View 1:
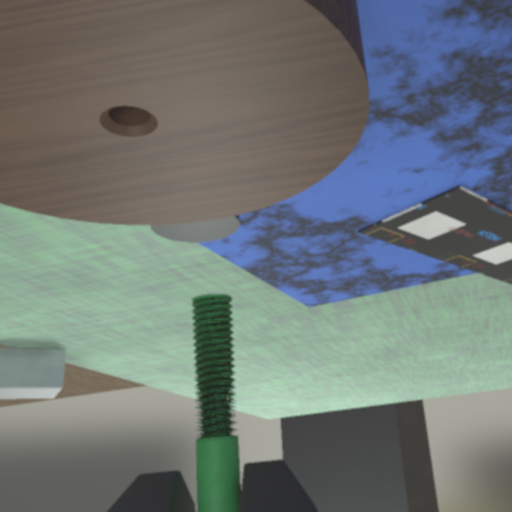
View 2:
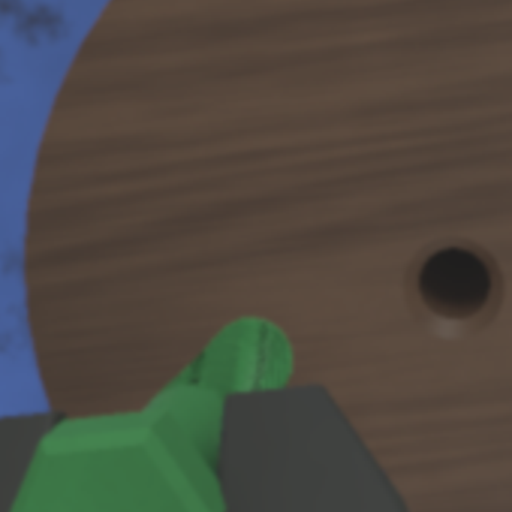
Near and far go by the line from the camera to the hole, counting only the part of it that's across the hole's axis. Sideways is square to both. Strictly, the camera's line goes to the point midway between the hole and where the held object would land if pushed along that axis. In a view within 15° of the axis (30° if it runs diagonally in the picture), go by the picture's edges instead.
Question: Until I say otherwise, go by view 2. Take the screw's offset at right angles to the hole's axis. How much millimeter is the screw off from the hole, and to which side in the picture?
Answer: 16.6 mm to the left
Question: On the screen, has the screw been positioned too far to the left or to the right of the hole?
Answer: It has been positioned too far to the left.
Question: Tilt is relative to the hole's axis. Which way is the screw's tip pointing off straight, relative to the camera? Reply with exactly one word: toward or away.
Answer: away
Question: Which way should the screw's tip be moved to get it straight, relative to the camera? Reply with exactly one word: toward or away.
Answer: toward
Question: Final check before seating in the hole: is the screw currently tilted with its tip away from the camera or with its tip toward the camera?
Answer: It is tilted with its tip 6° away from the camera.
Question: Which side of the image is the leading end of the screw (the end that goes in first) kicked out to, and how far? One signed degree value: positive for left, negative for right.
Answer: -2°
